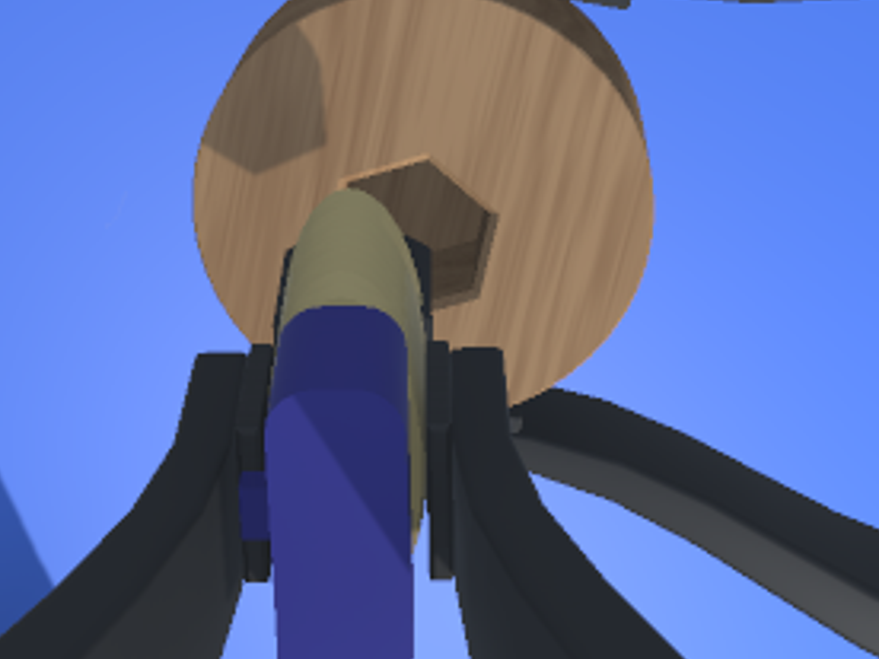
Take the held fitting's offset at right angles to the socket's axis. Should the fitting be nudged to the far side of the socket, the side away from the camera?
No
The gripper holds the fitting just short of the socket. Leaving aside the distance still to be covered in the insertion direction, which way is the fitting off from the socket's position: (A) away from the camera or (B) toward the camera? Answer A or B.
A
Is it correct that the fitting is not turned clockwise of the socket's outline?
Yes
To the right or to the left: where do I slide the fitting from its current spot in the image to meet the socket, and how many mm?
To the right, 4.3 mm
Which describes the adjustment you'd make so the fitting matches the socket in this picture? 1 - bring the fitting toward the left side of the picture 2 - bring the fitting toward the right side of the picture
2
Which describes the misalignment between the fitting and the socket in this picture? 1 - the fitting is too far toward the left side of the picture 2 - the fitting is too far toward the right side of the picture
1
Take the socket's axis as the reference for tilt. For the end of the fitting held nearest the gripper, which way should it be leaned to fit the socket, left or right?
left
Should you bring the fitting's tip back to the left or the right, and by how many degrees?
The right, 4°
